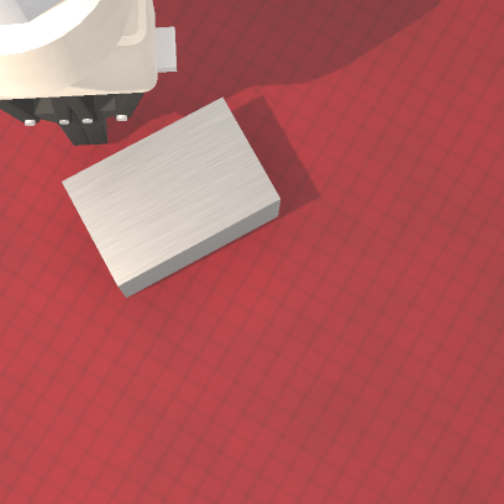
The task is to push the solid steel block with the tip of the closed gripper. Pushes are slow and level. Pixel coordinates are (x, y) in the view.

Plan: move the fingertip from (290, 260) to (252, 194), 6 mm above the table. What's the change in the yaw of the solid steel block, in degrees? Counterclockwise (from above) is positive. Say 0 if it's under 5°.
23
